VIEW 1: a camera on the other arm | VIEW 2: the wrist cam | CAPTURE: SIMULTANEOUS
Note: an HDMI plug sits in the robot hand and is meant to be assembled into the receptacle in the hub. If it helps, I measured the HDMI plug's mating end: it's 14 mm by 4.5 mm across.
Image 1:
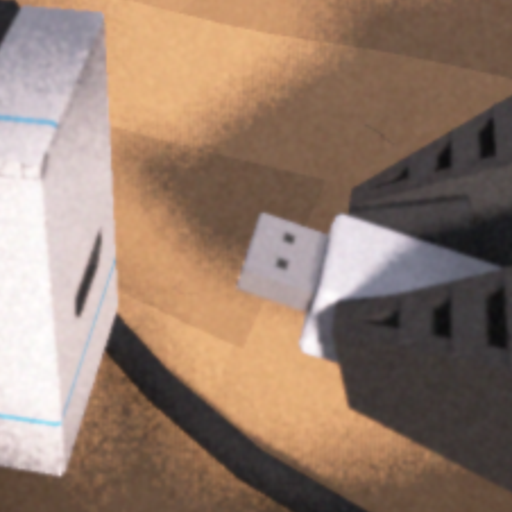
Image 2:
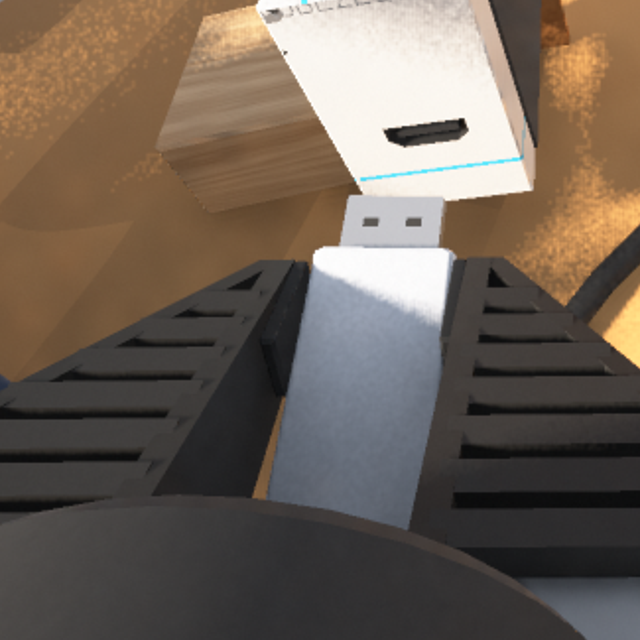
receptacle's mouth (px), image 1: (88, 275)
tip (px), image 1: (246, 254)
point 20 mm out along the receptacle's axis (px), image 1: (244, 295)
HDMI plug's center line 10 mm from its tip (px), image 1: (325, 281)
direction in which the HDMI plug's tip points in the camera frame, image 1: [-0.94, -0.32, 0.15]
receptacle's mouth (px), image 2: (427, 133)
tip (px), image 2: (399, 201)
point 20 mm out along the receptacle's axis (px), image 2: (411, 227)
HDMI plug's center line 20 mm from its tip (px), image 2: (379, 336)
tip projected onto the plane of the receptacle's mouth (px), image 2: (416, 106)
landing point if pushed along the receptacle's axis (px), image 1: (86, 235)
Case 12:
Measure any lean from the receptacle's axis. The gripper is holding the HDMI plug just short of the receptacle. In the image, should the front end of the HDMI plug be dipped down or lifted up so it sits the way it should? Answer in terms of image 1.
down
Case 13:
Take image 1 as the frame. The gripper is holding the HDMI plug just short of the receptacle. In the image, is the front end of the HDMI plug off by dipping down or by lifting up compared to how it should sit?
up
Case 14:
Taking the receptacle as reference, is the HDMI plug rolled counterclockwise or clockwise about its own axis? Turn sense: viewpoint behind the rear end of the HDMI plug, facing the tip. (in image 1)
clockwise
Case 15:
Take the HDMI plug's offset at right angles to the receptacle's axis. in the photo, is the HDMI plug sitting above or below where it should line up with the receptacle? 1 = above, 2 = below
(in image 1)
1
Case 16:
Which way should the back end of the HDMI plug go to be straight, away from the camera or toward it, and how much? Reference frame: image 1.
Toward the camera, 6 degrees.
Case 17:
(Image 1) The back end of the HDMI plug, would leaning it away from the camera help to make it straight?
No
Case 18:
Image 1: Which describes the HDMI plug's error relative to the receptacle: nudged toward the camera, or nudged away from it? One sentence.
It's nudged toward the camera.
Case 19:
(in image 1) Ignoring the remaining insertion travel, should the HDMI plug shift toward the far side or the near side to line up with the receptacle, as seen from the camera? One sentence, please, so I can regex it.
It should shift toward the far side.
